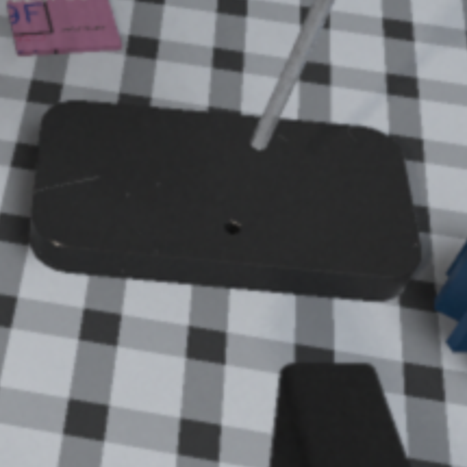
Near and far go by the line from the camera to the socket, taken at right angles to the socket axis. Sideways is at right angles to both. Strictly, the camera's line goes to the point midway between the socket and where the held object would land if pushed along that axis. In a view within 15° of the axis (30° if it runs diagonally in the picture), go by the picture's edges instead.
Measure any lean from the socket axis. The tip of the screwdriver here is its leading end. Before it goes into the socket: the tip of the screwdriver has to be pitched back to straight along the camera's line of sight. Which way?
Away from the lens

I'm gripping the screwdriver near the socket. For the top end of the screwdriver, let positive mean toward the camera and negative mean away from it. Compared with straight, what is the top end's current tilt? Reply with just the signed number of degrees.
-7

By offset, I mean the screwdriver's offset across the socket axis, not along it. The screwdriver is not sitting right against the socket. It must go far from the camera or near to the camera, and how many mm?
Far from the camera, by 1.8 mm.

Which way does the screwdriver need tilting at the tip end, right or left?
Right

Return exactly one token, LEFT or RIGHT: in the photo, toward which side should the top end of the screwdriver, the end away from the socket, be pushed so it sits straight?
LEFT
